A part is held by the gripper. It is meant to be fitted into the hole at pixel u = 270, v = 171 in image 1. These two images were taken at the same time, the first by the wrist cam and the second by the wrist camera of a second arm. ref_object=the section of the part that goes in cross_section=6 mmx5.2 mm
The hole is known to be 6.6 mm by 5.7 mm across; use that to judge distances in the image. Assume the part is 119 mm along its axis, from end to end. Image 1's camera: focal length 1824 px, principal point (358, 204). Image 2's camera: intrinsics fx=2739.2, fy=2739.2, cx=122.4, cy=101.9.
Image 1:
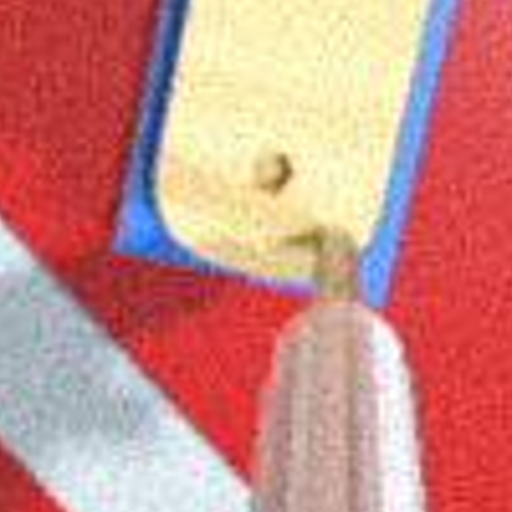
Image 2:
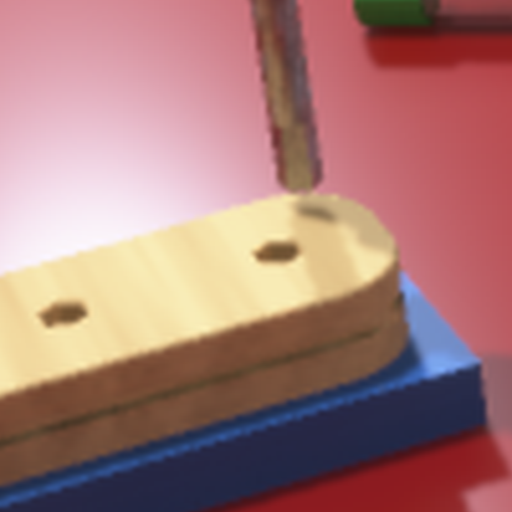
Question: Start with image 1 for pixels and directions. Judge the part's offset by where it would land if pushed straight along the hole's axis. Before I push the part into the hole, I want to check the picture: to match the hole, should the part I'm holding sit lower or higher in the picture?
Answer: higher
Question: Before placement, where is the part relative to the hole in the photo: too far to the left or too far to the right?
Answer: It's too far to the right.
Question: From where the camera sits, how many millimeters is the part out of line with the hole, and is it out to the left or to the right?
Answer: 9 mm, to the right
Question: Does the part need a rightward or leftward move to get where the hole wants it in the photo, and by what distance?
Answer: Leftward, 9 mm
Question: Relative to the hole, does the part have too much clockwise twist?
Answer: No.
